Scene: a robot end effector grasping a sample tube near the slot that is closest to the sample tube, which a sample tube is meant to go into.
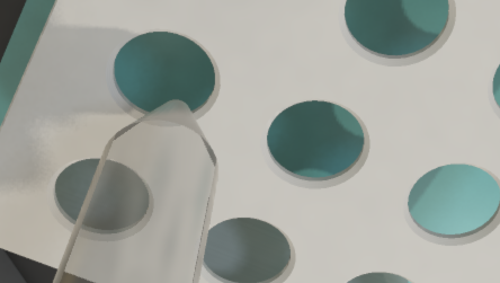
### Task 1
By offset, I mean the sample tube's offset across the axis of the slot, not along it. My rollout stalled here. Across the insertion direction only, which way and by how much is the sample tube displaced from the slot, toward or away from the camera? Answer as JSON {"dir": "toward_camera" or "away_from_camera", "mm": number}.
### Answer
{"dir": "toward_camera", "mm": 2.7}
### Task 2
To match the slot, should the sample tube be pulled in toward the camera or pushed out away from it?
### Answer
Pushed out
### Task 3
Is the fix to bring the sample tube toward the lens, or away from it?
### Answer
Away from the lens, 2.7 mm.
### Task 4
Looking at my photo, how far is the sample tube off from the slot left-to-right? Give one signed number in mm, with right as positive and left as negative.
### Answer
+4.4 mm
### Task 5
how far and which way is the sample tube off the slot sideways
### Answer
4.4 mm right
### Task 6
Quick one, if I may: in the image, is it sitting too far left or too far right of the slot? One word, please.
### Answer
right
